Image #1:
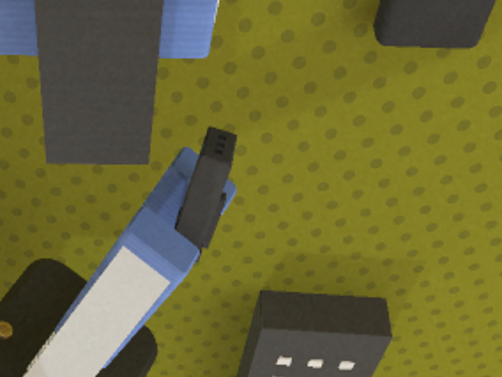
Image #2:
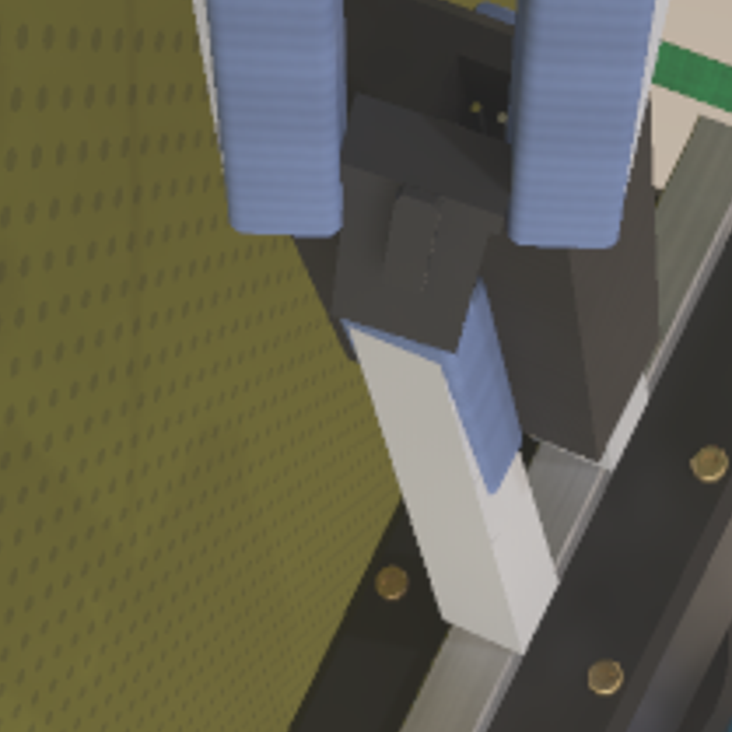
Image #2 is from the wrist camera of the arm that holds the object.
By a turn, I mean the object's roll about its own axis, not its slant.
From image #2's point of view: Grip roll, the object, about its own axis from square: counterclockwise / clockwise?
clockwise
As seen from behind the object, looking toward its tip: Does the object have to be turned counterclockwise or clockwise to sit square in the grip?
counterclockwise
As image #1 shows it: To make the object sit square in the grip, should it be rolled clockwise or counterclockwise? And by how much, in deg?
12° clockwise
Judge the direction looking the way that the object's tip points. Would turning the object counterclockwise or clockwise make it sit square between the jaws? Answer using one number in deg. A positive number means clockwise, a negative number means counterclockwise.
-12
